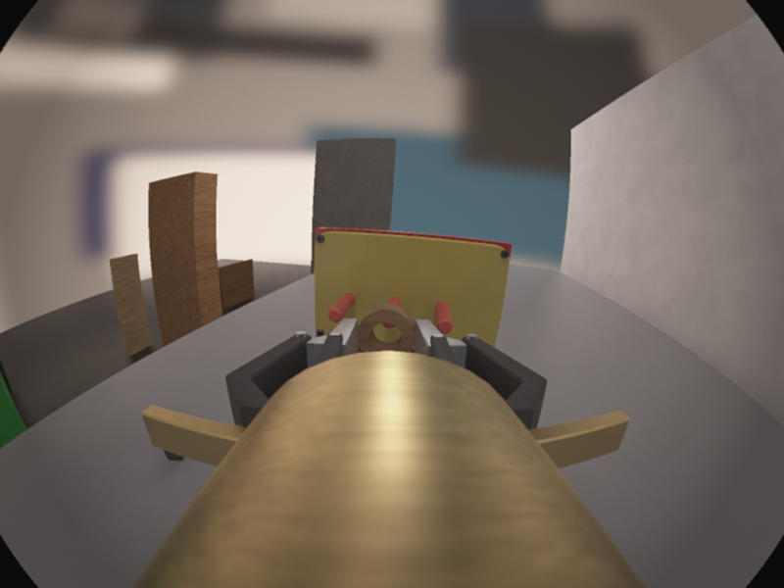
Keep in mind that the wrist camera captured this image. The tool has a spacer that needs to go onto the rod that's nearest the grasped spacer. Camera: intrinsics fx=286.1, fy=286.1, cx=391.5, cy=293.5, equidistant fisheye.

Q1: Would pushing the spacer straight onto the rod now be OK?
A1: Yes. It's lined up and straight, so push it straight on.
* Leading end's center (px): (387, 329)
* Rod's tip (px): (388, 321)
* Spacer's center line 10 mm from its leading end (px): (386, 335)
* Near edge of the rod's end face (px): (390, 316)
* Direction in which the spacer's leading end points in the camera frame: [0.08, -0.25, 0.96]
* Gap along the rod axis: 0.0101 m
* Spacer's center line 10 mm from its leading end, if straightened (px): (385, 335)
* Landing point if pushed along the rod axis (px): (389, 323)
